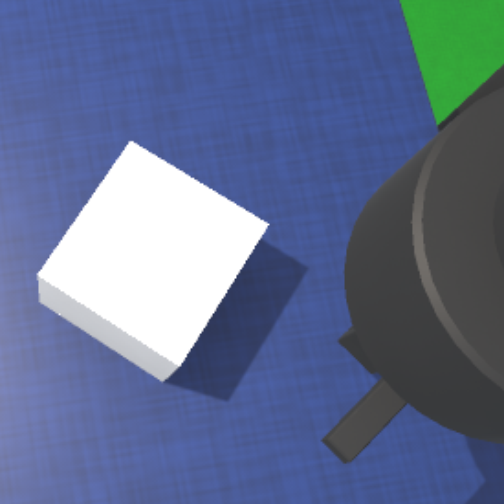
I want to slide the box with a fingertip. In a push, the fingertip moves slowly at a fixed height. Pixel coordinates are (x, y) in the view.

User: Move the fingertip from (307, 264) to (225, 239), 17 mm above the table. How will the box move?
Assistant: It slides, and turns counterclockwise by about 20° (seen from above).
